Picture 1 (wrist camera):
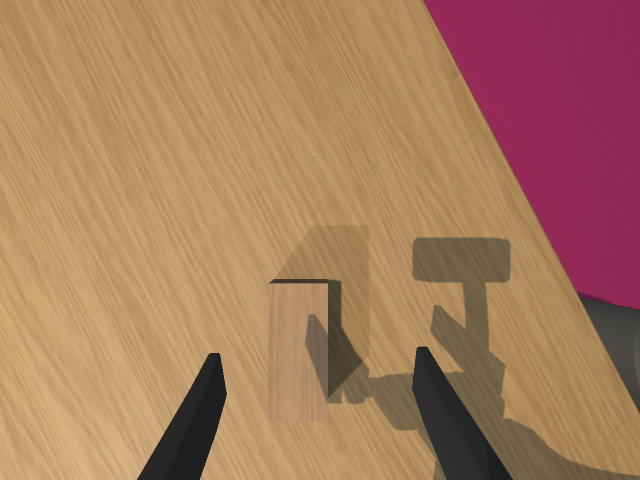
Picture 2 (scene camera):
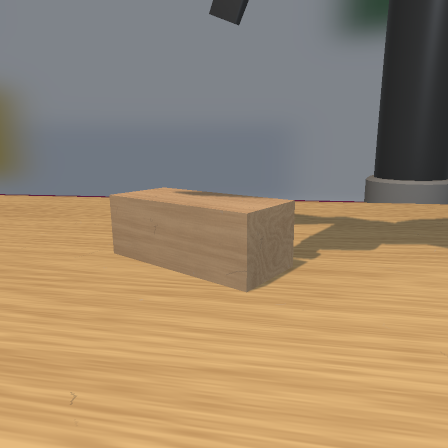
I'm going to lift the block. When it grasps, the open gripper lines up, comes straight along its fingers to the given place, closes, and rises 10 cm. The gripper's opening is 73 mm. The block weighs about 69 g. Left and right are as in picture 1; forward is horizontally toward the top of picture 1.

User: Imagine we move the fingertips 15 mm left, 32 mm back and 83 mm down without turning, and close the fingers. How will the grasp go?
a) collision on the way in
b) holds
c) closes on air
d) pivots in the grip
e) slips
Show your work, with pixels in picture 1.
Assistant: Open fingertips: [234, 379] and [353, 375]
Their height above the table: 47 mm
Way in: clear.
Between the pads: nothing. They close 11 mm short of it.
Answer: c

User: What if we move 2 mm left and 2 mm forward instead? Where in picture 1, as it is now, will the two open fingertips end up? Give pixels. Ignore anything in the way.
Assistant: [219, 370] and [409, 364]

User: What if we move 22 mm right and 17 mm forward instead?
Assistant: [282, 329] and [471, 323]
